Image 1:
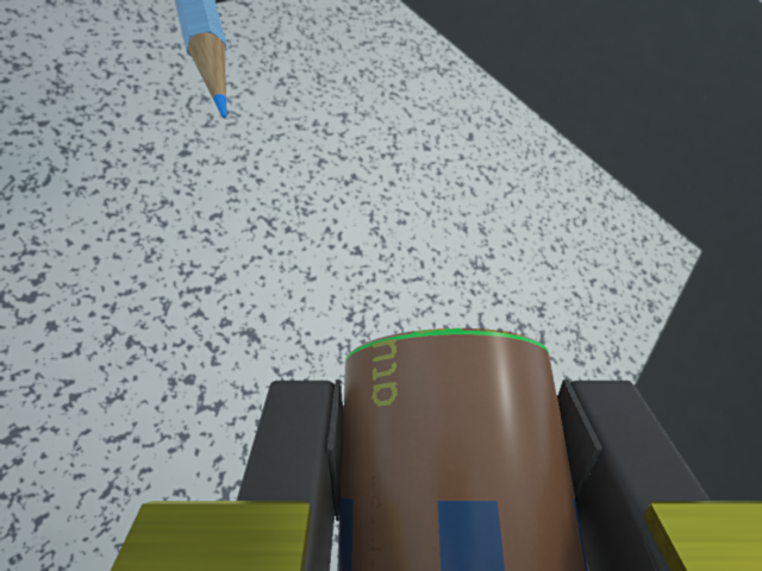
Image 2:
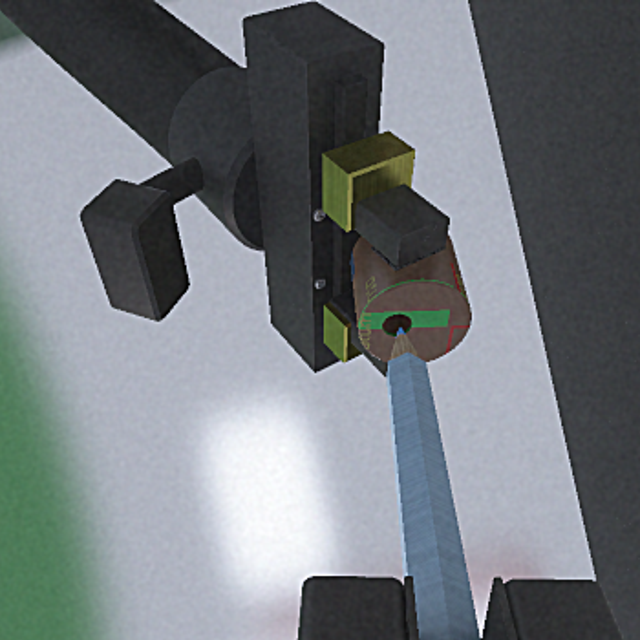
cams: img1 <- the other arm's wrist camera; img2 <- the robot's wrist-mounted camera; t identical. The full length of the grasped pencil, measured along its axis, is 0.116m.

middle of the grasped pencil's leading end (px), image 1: (224, 117)
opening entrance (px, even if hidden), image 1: (442, 350)
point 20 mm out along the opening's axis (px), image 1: (436, 262)
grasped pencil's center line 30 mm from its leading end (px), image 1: (201, 28)
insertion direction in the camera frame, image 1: [0.00, 0.90, -0.43]
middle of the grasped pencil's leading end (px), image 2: (400, 329)
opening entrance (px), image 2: (397, 325)
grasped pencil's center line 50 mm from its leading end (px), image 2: (415, 439)
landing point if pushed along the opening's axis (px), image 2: (379, 209)
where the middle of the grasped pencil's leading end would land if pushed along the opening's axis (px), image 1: (176, 335)
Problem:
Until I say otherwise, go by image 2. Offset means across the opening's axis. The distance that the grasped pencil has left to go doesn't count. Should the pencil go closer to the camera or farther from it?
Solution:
Farther
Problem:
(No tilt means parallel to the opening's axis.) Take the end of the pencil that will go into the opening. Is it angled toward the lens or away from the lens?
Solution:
Away from the lens
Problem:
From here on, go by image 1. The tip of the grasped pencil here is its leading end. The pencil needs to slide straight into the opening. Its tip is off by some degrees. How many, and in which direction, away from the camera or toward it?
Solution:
2 degrees, away from the camera.
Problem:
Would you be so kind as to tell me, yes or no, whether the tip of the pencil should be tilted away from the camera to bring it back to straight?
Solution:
No
